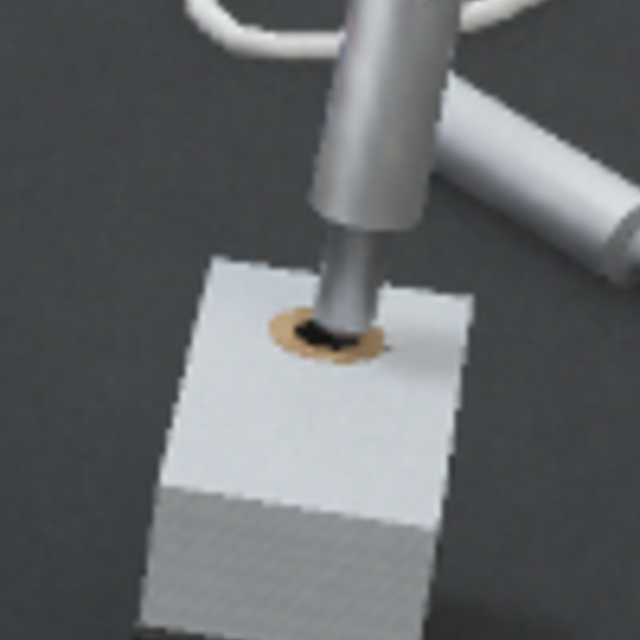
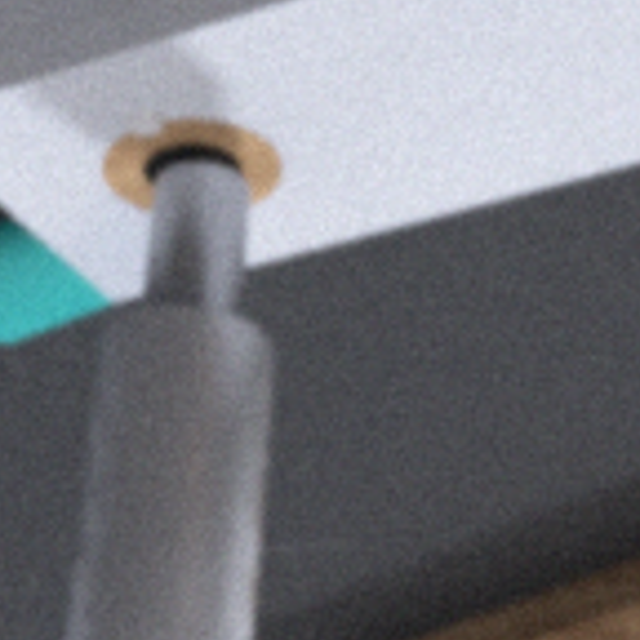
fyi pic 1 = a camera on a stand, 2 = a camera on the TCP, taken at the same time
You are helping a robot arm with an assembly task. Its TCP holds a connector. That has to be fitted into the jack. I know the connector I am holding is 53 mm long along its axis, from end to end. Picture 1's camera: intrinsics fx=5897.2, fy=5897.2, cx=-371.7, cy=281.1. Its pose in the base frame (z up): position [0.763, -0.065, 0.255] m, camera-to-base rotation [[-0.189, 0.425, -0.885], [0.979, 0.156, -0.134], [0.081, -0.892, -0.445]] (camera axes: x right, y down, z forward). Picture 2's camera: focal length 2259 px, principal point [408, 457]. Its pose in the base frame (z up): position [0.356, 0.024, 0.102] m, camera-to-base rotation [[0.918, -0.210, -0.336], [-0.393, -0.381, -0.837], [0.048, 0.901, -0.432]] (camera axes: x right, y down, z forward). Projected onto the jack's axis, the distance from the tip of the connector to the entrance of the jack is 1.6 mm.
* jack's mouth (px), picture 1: [327, 335]
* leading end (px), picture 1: [341, 327]
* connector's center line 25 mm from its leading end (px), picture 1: [395, 56]
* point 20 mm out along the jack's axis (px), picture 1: [359, 125]
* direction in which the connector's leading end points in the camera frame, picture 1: [-0.14, 0.92, 0.38]
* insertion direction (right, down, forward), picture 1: [-0.08, 0.89, 0.45]
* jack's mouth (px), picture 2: [192, 169]
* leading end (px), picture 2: [204, 178]
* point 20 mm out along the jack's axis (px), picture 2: [195, 483]
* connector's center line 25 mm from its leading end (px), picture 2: [164, 584]
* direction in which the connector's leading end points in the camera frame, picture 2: [0.04, -0.90, 0.44]
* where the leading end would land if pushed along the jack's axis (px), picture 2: [203, 154]
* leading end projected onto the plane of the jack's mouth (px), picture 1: [339, 344]

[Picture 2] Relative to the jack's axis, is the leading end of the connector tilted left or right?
right

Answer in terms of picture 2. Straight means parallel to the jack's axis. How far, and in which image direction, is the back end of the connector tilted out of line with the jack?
5° to the left

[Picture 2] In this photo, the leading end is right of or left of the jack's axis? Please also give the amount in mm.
right, 1 mm

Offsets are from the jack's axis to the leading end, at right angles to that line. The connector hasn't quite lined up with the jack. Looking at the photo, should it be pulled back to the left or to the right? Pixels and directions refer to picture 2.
It should be pulled back to the left.

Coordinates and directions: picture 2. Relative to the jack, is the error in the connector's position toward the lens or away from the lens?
Toward the lens

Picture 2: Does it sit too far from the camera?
No.
